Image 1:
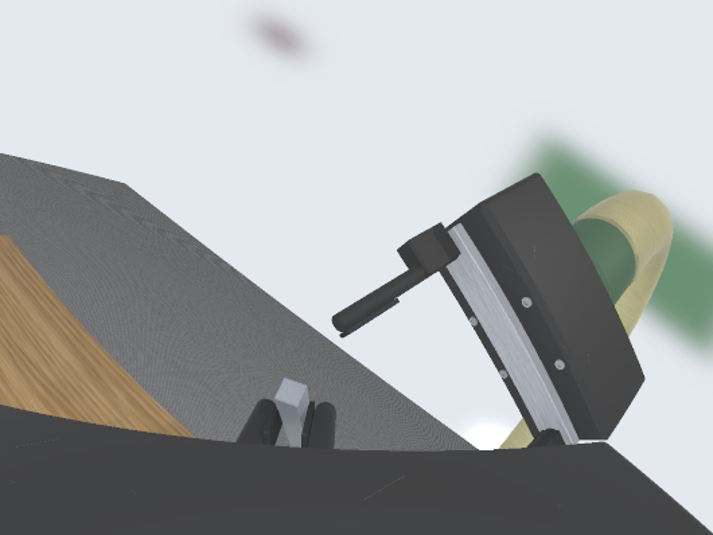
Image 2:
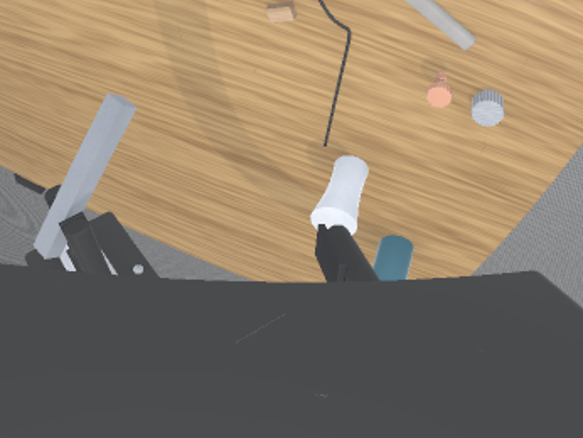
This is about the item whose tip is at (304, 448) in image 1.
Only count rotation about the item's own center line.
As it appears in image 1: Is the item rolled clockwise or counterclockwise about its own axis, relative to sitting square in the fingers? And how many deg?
Clockwise, 18 deg
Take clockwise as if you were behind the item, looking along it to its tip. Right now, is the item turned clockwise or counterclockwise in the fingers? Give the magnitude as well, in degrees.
Clockwise, 18 deg
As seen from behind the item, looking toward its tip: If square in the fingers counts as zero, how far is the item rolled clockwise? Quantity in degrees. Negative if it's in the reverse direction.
18
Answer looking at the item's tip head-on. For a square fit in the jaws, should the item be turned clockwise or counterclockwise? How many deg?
Clockwise, 18 deg
